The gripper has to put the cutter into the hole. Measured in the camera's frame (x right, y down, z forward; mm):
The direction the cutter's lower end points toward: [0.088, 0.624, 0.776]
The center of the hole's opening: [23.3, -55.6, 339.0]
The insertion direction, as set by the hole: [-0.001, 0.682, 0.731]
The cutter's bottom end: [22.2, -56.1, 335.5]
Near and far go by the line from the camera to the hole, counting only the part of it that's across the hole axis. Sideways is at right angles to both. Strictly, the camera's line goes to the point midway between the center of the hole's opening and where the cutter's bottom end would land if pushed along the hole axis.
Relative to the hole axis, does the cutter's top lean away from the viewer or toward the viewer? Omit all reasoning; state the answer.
Toward

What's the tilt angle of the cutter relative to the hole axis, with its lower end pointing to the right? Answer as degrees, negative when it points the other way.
+4.8

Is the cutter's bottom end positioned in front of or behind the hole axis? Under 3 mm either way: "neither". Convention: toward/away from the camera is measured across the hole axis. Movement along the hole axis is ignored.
neither

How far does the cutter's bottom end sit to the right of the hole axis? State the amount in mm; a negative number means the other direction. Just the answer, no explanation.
-1
